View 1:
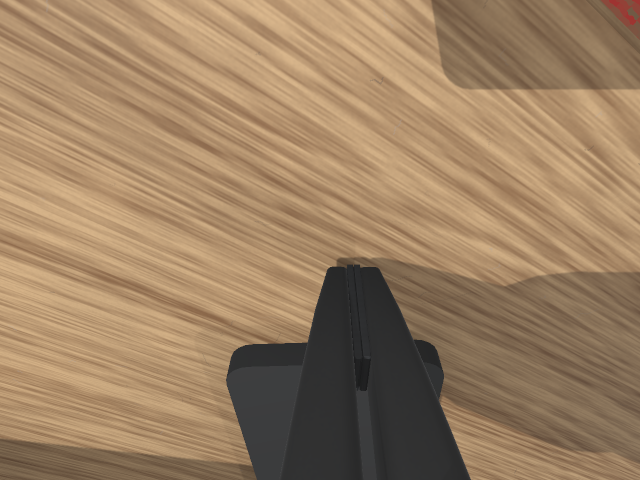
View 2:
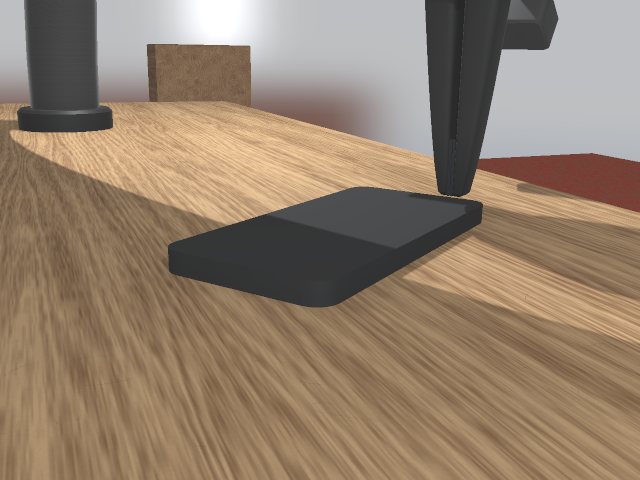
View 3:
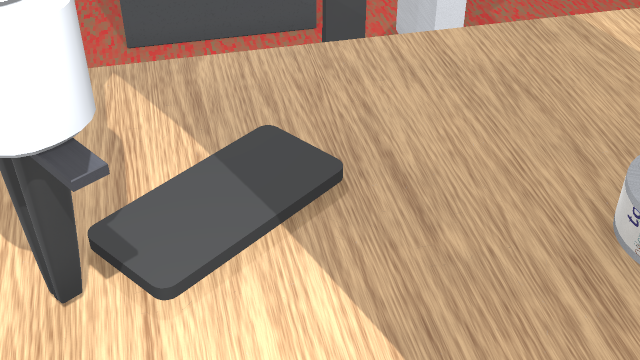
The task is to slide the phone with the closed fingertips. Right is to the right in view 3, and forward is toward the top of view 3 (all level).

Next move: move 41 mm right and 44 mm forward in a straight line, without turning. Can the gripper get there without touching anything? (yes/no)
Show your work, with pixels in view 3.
Path of the gripper's tip: (66, 293) to (157, 237)
Height above the table: 4 mm to 4 mm
After 25 mm, a finger hits the phone at (107, 251).
Answer: no
